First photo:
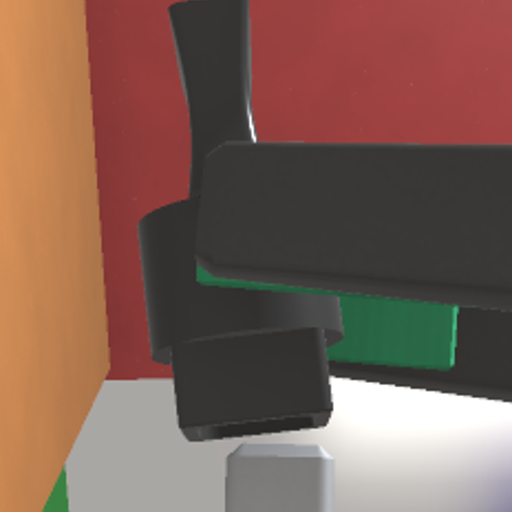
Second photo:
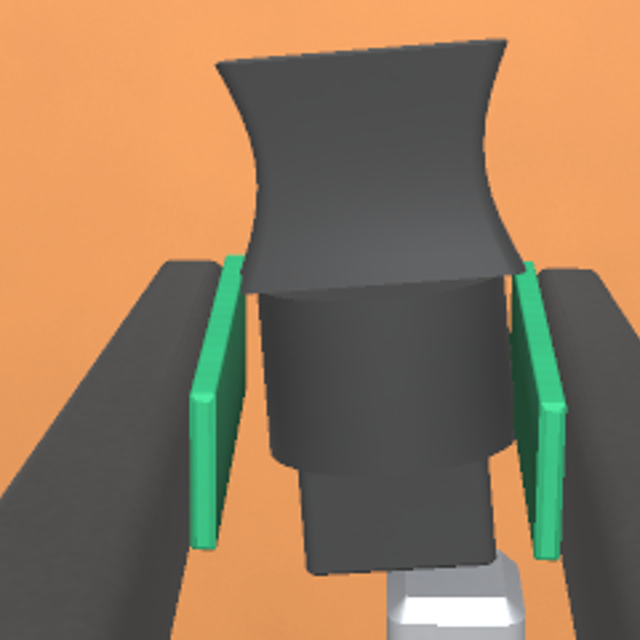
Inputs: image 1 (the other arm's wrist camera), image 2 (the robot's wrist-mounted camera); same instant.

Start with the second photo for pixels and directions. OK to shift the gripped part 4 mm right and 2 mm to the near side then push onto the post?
Not yet. Swing the gripped part's back end 3.9° right and 7.9° to the near side, pivoting on its leading end. Then make that move, and guide it straight on.
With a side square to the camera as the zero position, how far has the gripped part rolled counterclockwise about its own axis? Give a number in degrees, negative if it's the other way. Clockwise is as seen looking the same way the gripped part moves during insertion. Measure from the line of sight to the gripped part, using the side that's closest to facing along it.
-1.5
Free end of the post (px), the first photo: (280, 450)
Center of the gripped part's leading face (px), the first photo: (256, 427)
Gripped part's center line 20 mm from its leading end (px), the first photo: (235, 240)
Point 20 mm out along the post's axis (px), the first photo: (284, 269)
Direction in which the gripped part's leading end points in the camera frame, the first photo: [0.11, 0.99, -0.11]
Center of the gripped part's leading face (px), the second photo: (401, 539)
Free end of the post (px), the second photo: (454, 572)
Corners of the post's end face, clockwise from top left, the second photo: (404, 548), (500, 549), (506, 597), (405, 596)
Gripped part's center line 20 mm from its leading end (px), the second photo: (382, 304)
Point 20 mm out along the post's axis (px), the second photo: (451, 341)
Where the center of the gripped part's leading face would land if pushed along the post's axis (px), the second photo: (401, 557)
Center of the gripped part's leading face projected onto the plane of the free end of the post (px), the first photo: (256, 443)
